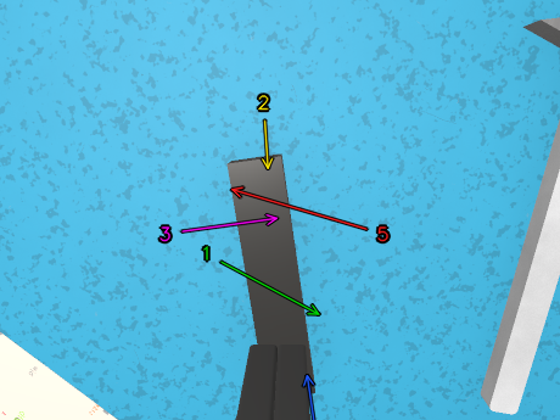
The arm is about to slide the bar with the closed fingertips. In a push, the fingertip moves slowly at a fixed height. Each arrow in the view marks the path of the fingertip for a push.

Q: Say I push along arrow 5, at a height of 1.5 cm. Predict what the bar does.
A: It slides, and turns counterclockwise by about 25° (seen from above).
